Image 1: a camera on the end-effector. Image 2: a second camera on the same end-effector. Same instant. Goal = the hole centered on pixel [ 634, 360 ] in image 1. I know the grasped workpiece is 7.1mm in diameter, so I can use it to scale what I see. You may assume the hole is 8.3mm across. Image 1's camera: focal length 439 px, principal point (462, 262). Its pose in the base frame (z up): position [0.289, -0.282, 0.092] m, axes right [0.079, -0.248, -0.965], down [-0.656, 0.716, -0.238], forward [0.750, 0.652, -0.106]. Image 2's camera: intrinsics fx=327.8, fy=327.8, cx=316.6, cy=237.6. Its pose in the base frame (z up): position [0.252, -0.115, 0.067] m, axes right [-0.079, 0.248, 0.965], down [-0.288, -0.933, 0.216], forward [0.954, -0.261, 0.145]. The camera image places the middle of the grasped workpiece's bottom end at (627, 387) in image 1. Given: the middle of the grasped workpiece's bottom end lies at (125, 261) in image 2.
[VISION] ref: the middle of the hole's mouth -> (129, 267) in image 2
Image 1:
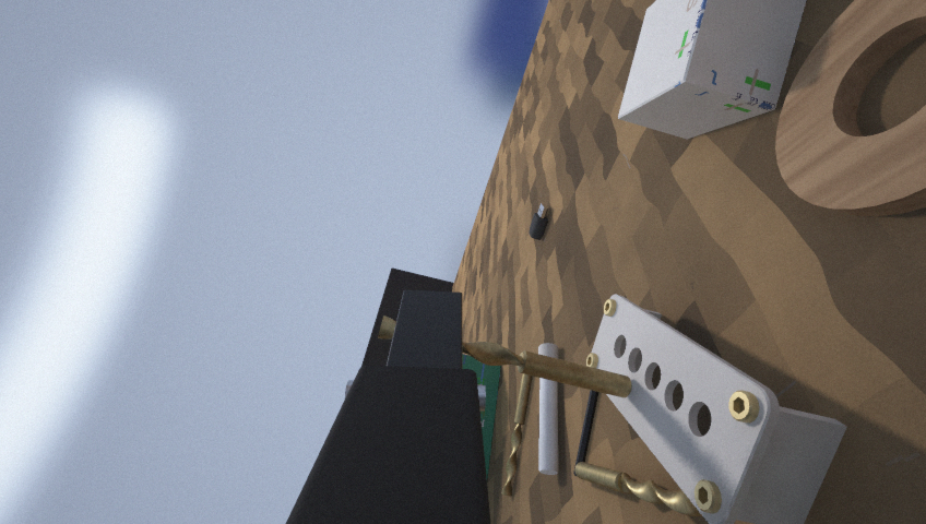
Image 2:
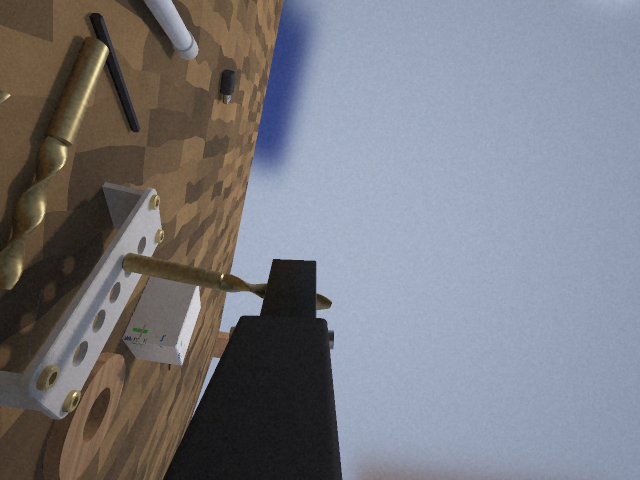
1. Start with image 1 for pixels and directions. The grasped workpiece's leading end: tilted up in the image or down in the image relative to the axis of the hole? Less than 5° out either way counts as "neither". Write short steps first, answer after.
Leading end at (627, 387)
50 mm back along its center line: (479, 351)
If it were straight, that would be at (478, 354)
The difference has a component of 3.1 px up in the image
At about 3.28 px/mm, that's 3.1 / 3.28 = 0.9 mm
Its rear end leans asin(0.9 / 50) = 1° that way, so its leading end points down in the image
Final answer: neither
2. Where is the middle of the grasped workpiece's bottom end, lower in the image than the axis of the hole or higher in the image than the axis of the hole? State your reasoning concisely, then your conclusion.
Leading end at (627, 387), hole at (634, 360)
Gap along the axis ≈ 1.1 mm
Pushed straight in, it lands at (630, 388)
Its miss has a component of 28.3 px down in the image
Scale that way ≈ 3.13 px/mm
Offset = 28.3 / 3.13 = 9.0 mm
Final answer: Lower
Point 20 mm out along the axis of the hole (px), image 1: (577, 346)
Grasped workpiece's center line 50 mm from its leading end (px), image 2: (256, 289)
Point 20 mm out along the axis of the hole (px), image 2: (180, 277)
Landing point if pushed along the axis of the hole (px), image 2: (122, 260)
